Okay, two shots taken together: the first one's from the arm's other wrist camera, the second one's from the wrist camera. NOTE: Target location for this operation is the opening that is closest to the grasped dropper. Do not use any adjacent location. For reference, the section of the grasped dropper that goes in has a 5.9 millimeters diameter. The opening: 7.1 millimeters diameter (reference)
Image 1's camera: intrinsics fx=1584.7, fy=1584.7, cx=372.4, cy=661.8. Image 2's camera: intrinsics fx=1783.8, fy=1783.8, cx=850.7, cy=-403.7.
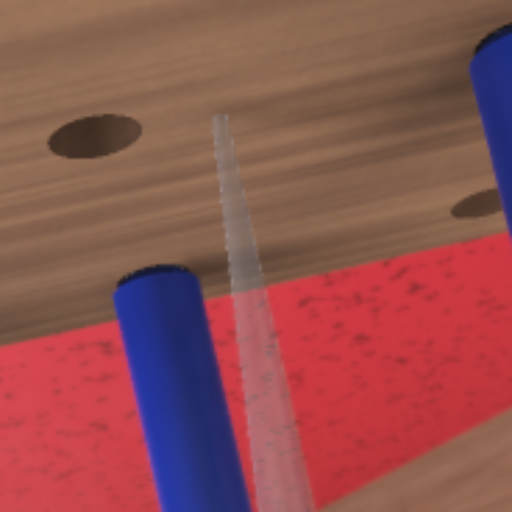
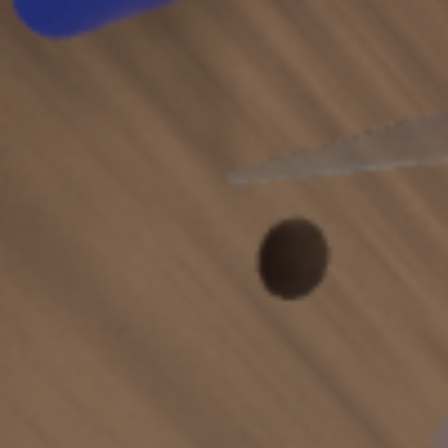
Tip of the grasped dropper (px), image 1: (219, 117)
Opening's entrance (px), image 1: (95, 137)
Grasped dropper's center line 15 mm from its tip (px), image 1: (253, 314)
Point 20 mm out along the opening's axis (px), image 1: (153, 394)
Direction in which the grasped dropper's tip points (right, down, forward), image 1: [-0.17, -0.99, -0.01]
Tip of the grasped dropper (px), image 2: (235, 176)
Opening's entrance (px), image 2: (293, 258)
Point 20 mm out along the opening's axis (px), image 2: (414, 242)
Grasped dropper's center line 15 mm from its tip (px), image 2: (337, 156)
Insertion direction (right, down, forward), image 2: [-0.70, 0.30, 0.64]
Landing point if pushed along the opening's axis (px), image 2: (234, 177)
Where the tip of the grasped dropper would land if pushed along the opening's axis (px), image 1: (219, 114)
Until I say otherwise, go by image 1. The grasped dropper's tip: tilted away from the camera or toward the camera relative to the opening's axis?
Toward
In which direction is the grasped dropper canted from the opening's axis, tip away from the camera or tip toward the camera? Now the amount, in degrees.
5° toward
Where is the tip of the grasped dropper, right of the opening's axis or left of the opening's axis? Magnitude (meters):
0.0094 m right
